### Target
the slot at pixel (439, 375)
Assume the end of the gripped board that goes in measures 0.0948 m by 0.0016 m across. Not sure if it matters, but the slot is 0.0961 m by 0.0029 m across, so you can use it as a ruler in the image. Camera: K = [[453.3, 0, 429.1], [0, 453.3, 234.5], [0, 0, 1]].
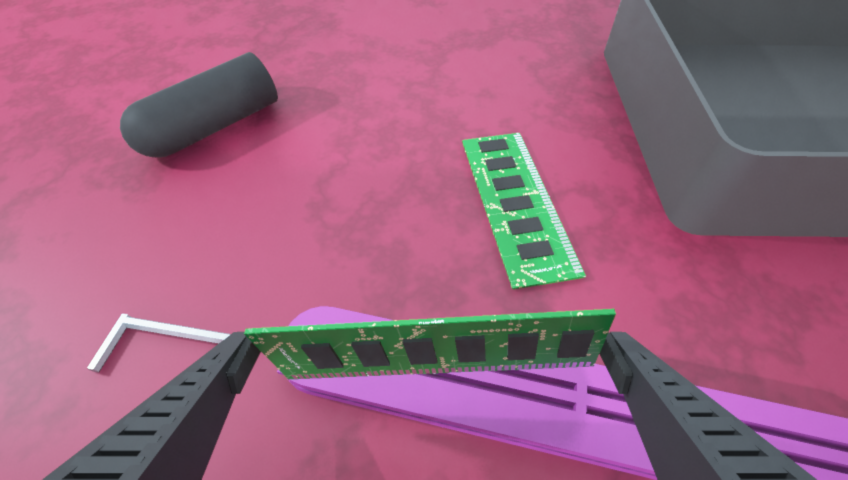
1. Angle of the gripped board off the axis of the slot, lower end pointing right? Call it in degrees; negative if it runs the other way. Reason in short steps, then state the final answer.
Lower end at (436, 371)
30 mm back along its center line: (424, 326)
If it were straight, that would be at (437, 328)
The difference has a component of 13.6 px left
At about 3.87 px/mm, that's 13.6 / 3.87 = 3.5 mm
Its rear end leans asin(3.5 / 30) = 7° that way, so its lower end points right
Answer: 7
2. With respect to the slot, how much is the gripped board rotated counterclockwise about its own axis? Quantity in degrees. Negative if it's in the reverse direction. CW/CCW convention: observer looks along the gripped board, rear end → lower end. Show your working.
Across its lower end, its midline runs from (296, 377) to (584, 364)
Matched to the slot, that would run from (305, 346) to (588, 399)
So it's rolled about 13° counterclockwise
Answer: 13
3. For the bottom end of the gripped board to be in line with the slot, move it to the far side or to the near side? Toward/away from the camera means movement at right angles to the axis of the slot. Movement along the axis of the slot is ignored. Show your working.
Lower end at (436, 371), slot at (439, 375)
Gap along the axis ≈ 22.0 mm
Pushed straight in, it lands at (435, 393)
Its miss has a component of 18.4 px to the near side
Scale that way ≈ 2.82 px/mm
Offset = 18.4 / 2.82 = 6.5 mm
Answer: Far side
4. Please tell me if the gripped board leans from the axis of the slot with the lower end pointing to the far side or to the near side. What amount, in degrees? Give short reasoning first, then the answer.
If it were straight, the gripped board would be seen about 20° from end-on
It's seen about 22° from end-on
Its rear end leans 22 - 20 = 2° to the far side, so its lower end points to the near side
Answer: Near side, 2°
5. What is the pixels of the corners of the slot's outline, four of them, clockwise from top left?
(317, 343), (572, 402), (572, 410), (314, 350)
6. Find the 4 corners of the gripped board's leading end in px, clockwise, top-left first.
(296, 374), (584, 362), (585, 367), (295, 379)
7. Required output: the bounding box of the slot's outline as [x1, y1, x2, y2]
[314, 343, 572, 410]
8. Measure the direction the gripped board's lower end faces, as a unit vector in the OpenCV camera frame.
[0.12, 0.62, 0.78]
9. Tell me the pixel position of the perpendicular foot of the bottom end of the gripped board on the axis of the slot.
(440, 351)
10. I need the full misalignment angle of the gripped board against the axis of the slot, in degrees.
7°
